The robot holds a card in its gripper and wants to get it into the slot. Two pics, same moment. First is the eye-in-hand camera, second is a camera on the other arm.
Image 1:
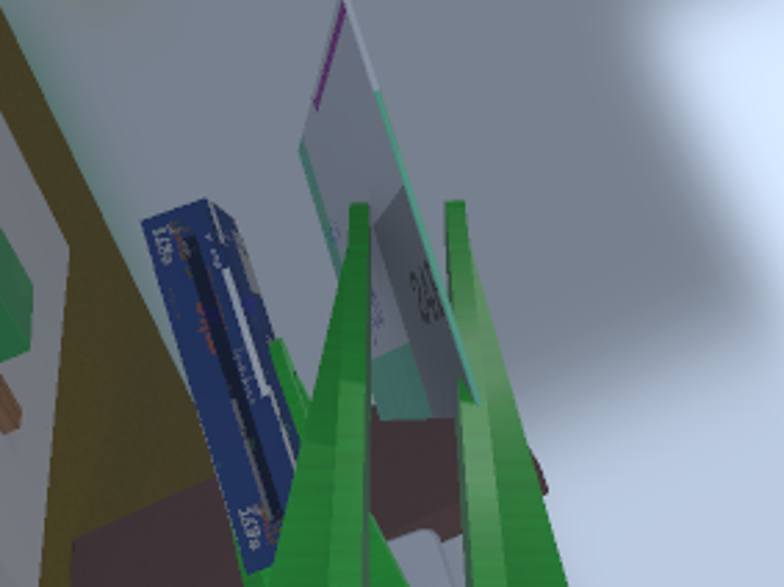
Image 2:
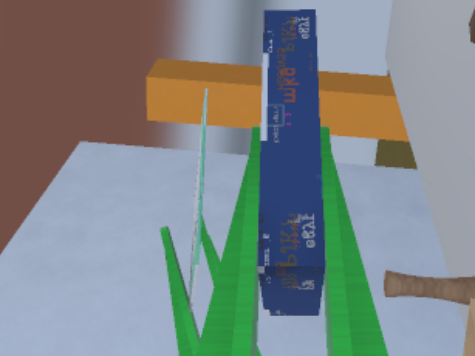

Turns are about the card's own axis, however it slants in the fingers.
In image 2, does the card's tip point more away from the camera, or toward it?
Toward
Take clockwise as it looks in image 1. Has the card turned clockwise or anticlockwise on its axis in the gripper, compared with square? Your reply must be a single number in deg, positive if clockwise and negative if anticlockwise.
-17
